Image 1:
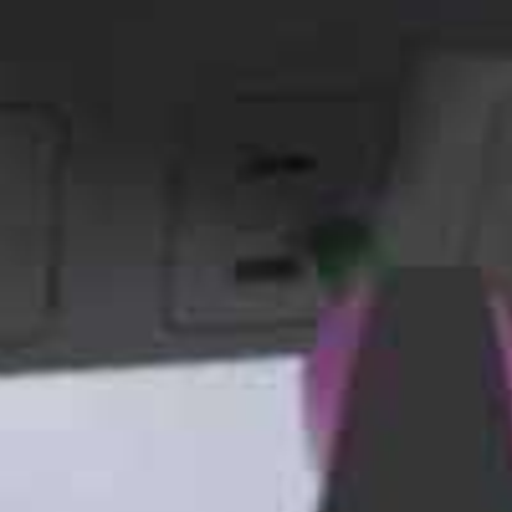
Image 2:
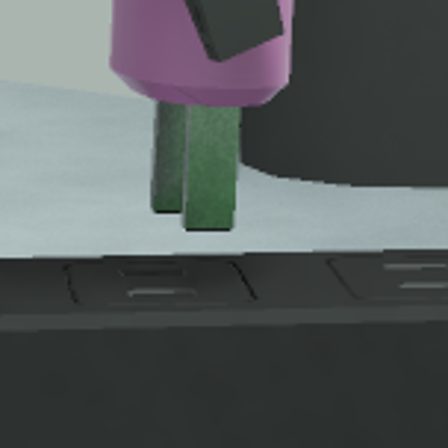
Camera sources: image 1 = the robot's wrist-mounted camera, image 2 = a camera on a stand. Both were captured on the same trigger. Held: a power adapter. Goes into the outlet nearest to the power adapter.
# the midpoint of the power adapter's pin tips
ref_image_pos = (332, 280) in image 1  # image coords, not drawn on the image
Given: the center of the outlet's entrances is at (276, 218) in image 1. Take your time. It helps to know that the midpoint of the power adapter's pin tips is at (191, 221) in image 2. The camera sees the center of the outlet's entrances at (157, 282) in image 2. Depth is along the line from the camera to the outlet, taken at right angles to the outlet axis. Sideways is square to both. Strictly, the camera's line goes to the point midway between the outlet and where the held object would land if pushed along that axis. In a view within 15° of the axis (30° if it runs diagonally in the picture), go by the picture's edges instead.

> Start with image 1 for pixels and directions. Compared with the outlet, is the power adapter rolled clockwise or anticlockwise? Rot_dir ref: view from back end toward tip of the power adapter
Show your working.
Across its tip, its midline runs from (303, 288) to (361, 272)
Matched to the outlet, that would run from (303, 282) to (361, 277)
So it's rolled about 13° anticlockwise
=> anticlockwise
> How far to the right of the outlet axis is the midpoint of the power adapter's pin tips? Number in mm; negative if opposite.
2.0
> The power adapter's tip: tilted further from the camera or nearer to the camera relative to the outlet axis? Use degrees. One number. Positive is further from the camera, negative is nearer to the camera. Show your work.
If it were straight, the power adapter would be seen about 39° from end-on
It's seen about 41° from end-on
Its back end leans 41 - 39 = 2° further from the camera, so its tip points nearer to the camera
=> -2
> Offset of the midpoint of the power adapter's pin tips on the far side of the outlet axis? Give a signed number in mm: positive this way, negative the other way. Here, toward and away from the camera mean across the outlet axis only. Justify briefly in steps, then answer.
Image 1: tip at (332, 280), outlet at (276, 218)
Image 2: tip at (191, 221), outlet at (157, 282)
Let g be the gap along the axis, d the offset away from image 1's camera, and s the offset to the right in image 1
s ≈ 2.0 mm
In image 1 it looks 8.1 mm out along the axis: 0.59 g + 0.81 d - 0.01 s = 8.1
In image 2 it looks 7.4 mm out along the axis: 0.98 g - 0.15 d + 0.11 s = 7.4
Solving: g = 8.0 mm, d = 4.2 mm
=> 4.2
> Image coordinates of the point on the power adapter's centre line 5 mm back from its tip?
(350, 308)
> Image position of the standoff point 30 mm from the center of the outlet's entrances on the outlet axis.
(371, 396)
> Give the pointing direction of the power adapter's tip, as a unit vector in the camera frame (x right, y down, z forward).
[-0.38, -0.54, 0.75]
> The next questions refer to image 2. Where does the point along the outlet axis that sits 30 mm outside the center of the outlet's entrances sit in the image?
(156, 41)
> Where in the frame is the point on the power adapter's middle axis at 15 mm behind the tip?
(197, 100)
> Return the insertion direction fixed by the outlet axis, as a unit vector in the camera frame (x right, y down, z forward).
[0.01, 1.00, 0.09]
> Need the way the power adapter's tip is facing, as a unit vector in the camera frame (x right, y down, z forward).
[-0.05, 1.00, 0.09]
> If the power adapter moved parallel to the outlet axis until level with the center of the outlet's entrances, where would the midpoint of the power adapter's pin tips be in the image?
(191, 285)
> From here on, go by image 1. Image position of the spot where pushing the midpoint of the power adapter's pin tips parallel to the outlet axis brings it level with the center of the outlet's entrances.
(309, 238)
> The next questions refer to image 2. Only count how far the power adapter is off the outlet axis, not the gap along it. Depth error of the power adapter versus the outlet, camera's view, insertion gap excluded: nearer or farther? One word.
nearer
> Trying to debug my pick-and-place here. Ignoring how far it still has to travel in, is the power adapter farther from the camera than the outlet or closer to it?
Closer
